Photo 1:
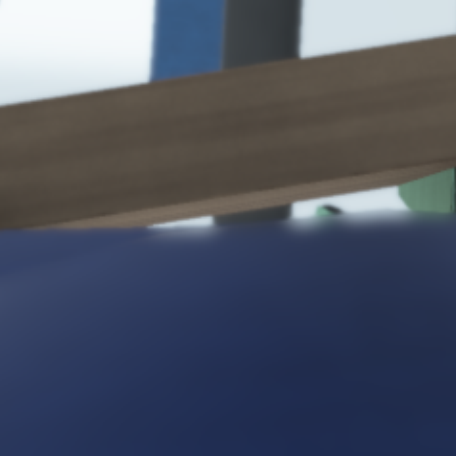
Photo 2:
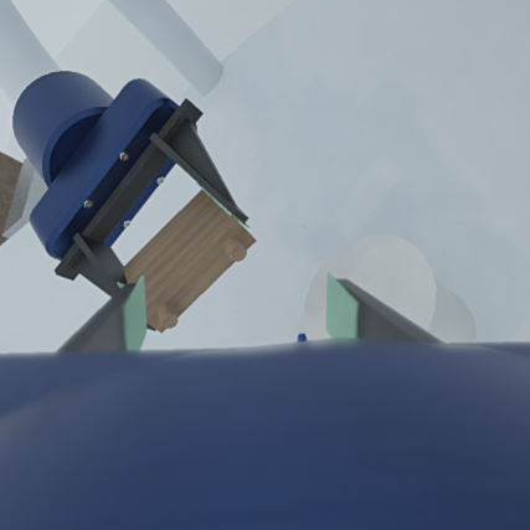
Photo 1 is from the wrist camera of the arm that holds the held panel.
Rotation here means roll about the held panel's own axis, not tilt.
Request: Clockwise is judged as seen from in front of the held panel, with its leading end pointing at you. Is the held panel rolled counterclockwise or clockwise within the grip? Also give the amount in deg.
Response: 8° clockwise

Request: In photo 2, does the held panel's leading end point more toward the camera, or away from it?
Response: toward

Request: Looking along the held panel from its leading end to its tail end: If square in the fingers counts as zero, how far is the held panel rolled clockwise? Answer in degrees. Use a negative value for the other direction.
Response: 8

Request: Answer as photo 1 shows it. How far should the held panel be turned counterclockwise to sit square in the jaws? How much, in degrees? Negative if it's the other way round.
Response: -8

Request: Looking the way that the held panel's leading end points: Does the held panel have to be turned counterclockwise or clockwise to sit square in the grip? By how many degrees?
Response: 8° clockwise
